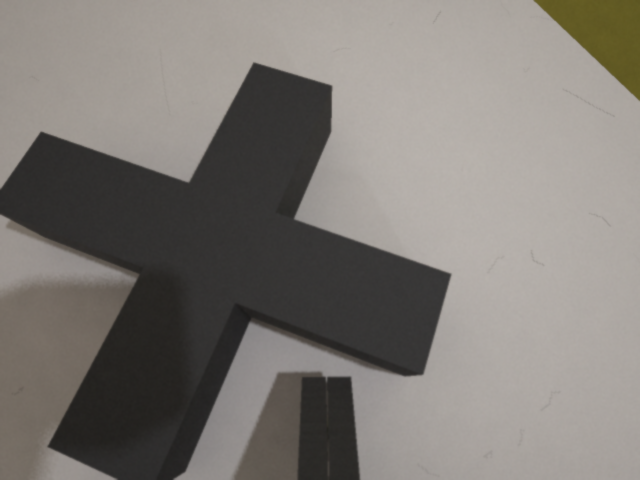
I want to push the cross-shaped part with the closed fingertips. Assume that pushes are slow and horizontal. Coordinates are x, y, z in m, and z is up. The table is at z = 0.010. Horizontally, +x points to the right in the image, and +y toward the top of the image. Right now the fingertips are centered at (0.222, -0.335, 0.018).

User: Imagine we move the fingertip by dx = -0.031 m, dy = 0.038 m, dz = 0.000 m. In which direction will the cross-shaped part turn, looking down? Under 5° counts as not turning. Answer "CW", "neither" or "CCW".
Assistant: neither
